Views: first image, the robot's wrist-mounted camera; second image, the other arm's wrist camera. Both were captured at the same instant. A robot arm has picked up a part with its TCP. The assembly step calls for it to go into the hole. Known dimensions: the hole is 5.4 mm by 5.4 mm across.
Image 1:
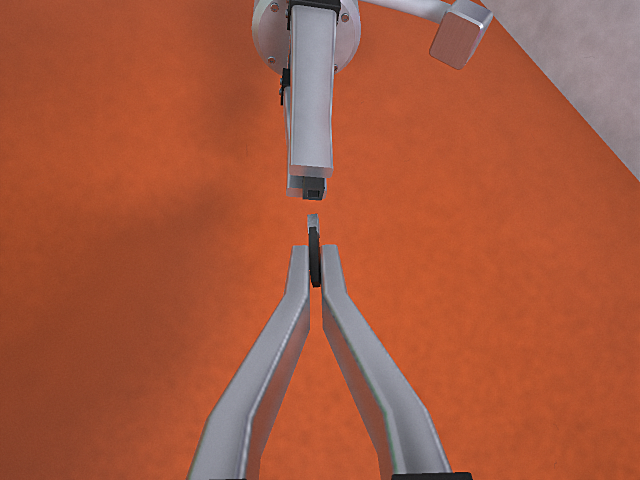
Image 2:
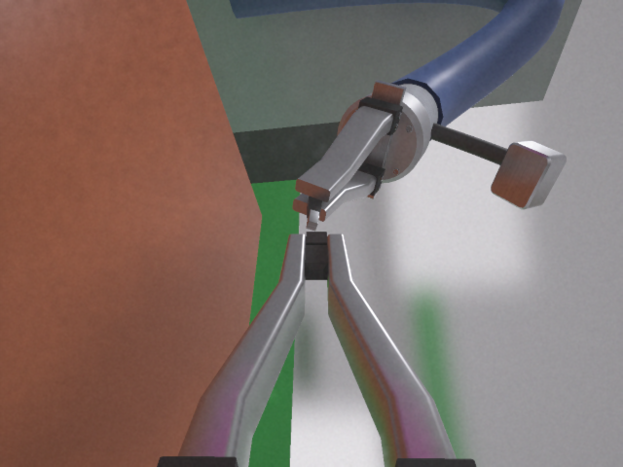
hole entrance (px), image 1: (313, 194)
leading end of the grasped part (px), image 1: (313, 216)
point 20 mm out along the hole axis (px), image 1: (314, 230)
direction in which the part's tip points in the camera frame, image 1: [-0.04, -0.84, 0.55]
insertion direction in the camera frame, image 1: [-0.03, -0.86, 0.51]
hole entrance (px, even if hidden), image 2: (316, 239)
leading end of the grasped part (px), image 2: (312, 226)
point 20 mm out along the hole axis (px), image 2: (316, 216)
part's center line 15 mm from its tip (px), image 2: (313, 209)
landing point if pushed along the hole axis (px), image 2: (311, 240)
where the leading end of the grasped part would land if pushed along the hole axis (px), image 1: (312, 196)

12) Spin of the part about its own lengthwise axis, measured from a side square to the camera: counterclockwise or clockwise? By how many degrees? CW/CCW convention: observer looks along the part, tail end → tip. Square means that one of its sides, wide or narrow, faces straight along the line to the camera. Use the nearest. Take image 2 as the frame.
Unclear from this view: somewhere between 8° clockwise and 20° counterclockwise. I'd look again from closer, or from another side.

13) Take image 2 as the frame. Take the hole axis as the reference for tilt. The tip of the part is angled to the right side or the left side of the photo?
It is angled to the left side.

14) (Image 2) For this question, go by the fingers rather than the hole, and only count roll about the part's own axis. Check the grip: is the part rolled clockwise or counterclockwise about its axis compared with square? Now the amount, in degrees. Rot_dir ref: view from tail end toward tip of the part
9° counterclockwise
